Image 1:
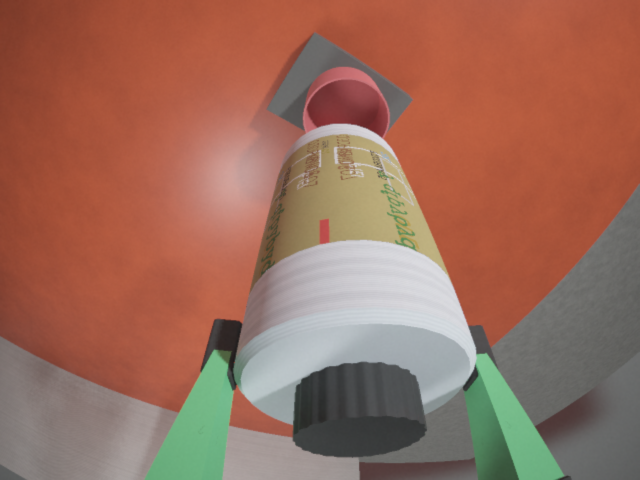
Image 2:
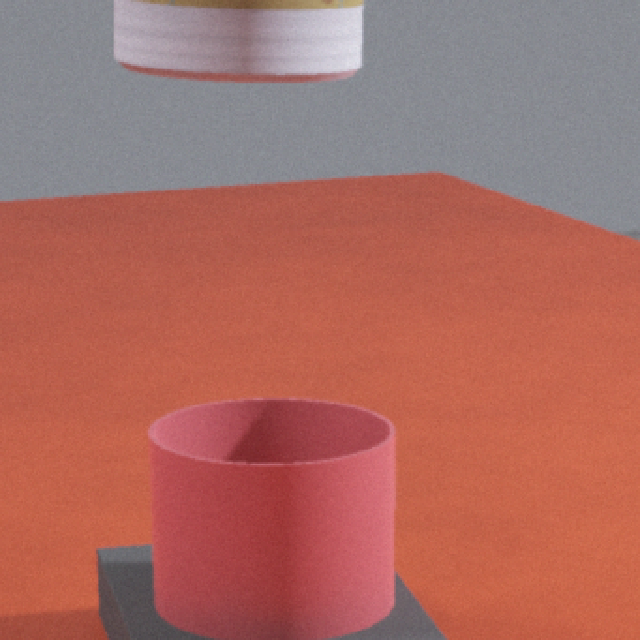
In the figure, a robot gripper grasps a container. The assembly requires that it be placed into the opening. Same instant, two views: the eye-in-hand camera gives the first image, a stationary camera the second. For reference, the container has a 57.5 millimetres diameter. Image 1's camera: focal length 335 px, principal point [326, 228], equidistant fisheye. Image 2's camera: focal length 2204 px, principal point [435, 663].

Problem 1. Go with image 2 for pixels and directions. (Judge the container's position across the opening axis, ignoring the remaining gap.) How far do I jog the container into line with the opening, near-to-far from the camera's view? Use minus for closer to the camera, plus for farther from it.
-4 mm
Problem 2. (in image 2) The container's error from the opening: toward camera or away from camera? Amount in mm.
Away from camera, 4 mm.
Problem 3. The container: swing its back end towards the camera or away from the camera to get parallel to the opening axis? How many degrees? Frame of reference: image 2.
Towards, 1 degree
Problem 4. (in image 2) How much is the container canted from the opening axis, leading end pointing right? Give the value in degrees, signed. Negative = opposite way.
-2
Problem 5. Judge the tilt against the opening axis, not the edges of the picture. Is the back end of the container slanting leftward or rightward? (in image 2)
It slants rightward.
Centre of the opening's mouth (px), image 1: [346, 119]
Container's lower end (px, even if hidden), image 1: [339, 180]
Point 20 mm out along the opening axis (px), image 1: [348, 129]
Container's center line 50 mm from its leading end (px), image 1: [345, 245]
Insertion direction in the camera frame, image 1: [0.00, -0.60, 0.80]
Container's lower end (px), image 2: [238, 69]
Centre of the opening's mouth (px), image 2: [272, 429]
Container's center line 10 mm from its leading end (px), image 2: [239, 25]
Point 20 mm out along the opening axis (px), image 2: [271, 350]
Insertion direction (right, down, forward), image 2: [-0.01, 0.93, 0.37]
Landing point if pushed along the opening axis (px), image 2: [245, 425]
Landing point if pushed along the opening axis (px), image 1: [335, 121]
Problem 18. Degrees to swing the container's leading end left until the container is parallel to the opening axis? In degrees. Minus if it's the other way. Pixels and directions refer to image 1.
-1
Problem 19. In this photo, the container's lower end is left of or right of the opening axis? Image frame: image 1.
Left
